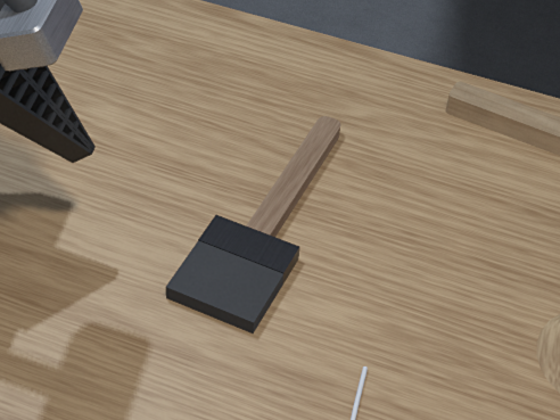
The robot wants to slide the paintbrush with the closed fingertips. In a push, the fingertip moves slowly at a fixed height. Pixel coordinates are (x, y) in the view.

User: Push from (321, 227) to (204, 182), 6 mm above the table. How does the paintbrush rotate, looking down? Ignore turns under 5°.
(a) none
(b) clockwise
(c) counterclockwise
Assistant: c
